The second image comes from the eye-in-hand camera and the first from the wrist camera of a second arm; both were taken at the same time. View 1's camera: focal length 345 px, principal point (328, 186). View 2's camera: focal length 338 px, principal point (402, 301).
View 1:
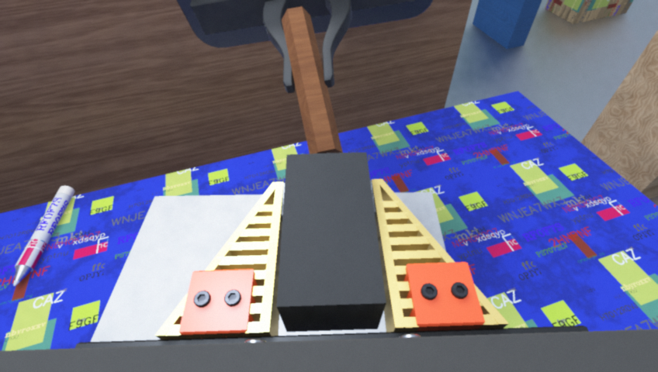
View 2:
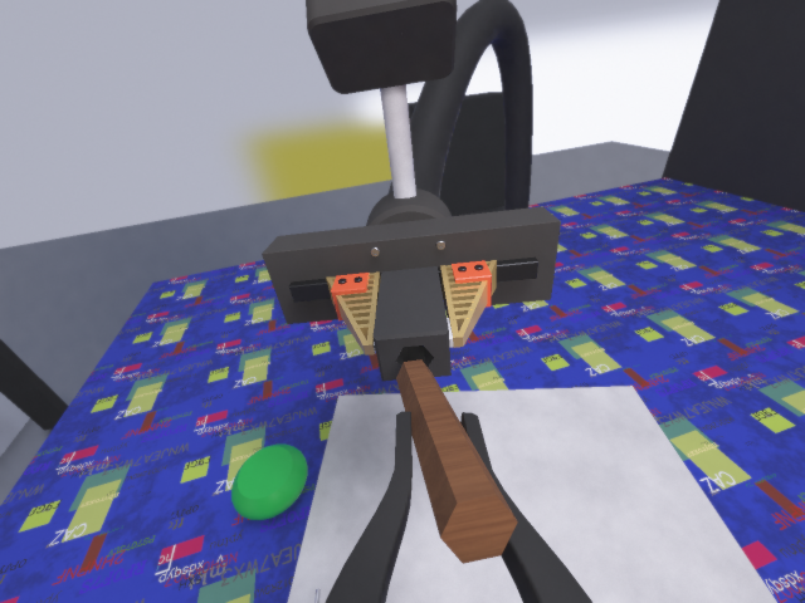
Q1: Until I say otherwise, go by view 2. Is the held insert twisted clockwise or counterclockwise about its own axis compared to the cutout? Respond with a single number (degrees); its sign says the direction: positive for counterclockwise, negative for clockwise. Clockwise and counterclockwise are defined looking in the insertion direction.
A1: -2

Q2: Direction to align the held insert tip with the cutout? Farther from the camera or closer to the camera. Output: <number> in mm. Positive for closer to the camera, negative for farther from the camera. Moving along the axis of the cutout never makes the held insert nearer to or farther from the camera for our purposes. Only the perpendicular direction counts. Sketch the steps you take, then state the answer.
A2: View 2: tip at (414, 375), cutout at (414, 359)
View 1: tip at (326, 155), cutout at (326, 172)
Let g be the gap along the axis, d the offset away from view 2's camera, and s the offset to the right in view 2
s ≈ -0.5 mm
In view 2 it looks 5.8 mm out along the axis: 0.66 g + 0.75 d = 5.8
In view 1 it looks 6.6 mm out along the axis: 0.76 g - 0.65 d - 0.05 s = 6.6
Solving: g = 8.7 mm, d = 0.1 mm
Answer: 0.1

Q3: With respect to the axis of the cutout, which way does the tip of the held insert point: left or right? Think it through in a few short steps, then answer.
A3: Tip at (414, 375)
50 mm back along its center line: (450, 462)
If it were straight, that would be at (418, 528)
The difference has a component of 33.0 px right
At about 4.51 px/mm, that's 33.0 / 4.51 = 7.3 mm
Its tail end leans asin(7.3 / 50) = 8° that way, so its tip points left
Answer: Left

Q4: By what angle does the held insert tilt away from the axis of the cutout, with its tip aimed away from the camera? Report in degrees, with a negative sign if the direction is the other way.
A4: 22
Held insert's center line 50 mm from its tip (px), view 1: (303, 50)
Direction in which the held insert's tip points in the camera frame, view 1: [0.21, 0.94, -0.28]
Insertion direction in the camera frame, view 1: [0.03, 0.79, -0.62]
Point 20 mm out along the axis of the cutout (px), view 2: (416, 399)
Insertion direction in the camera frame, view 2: [0.01, -0.52, 0.85]
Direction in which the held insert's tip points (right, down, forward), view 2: [-0.12, -0.15, 0.98]
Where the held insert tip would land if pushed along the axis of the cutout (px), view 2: (413, 359)
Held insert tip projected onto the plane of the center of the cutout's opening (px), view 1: (327, 172)

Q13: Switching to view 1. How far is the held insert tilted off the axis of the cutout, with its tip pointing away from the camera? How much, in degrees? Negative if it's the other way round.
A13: 22

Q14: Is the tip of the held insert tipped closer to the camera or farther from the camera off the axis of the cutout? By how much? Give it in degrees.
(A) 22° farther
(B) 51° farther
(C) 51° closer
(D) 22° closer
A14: A

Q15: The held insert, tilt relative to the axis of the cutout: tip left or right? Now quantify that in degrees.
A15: Right, 10°
